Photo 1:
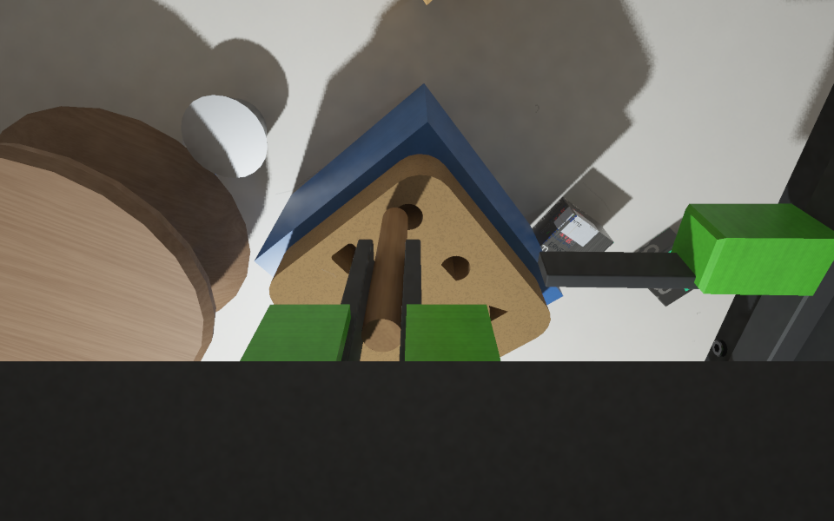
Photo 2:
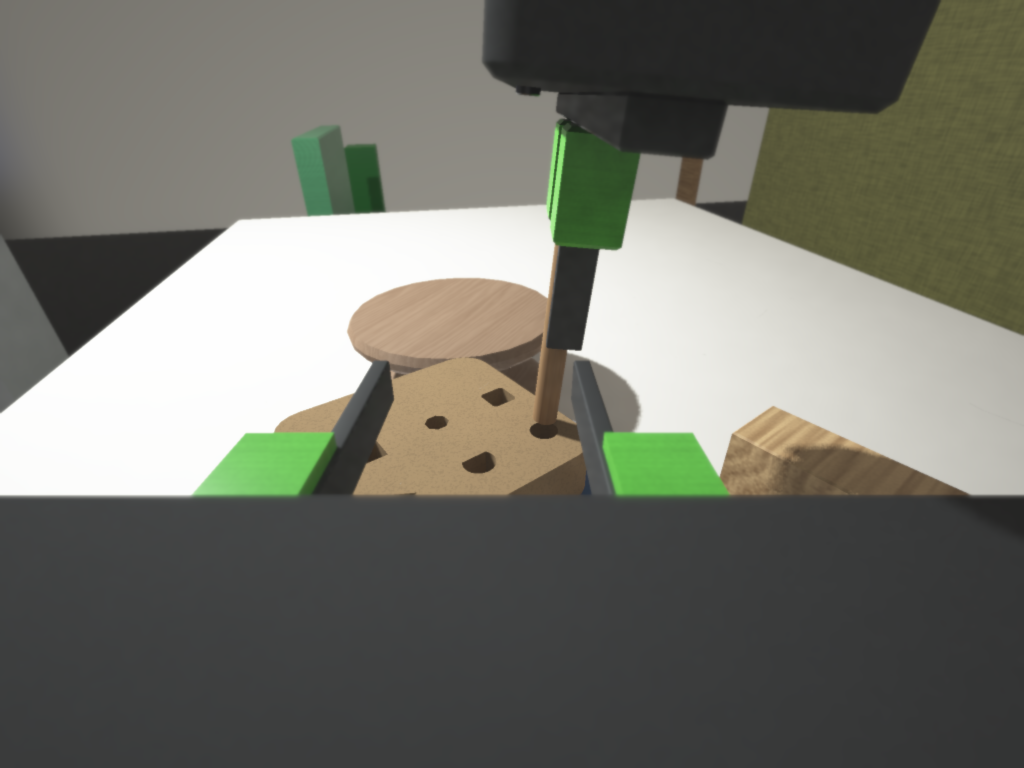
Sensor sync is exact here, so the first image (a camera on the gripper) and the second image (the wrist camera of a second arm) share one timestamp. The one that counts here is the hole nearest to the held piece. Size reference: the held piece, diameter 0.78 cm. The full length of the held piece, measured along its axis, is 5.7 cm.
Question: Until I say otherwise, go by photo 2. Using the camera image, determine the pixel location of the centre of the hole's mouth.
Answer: (543, 430)
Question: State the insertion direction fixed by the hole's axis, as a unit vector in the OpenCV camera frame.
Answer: [0.01, 0.85, 0.52]
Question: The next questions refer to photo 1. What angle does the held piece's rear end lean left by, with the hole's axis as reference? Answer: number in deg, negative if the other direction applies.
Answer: 1
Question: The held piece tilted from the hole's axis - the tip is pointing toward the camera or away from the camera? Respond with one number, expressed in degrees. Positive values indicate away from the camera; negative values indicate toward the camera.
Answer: 5
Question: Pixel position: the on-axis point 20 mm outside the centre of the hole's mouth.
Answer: (407, 251)
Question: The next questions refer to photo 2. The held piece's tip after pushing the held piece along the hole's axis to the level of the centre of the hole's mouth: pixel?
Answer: (544, 422)
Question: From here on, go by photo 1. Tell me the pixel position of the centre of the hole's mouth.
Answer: (408, 217)
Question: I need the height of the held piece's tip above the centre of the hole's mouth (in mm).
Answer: 2 mm
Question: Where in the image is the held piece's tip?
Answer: (395, 219)
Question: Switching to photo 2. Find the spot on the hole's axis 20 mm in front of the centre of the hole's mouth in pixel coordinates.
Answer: (545, 376)
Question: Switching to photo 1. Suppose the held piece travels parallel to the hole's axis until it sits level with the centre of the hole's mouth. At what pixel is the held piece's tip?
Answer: (395, 216)
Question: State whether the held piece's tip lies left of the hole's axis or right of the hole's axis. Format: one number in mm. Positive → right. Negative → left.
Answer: -4
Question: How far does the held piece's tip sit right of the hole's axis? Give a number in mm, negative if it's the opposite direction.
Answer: -4
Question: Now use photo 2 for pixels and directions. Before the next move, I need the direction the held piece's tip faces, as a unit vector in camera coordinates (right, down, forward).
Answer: [-0.08, 0.85, 0.52]
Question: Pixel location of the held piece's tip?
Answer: (544, 417)
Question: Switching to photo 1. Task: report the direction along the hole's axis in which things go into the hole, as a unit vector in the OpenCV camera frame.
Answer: [-0.01, -0.55, 0.84]
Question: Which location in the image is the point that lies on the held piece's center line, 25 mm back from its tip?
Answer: (390, 257)
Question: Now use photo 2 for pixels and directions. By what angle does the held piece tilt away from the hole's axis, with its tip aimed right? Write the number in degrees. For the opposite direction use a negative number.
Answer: -5
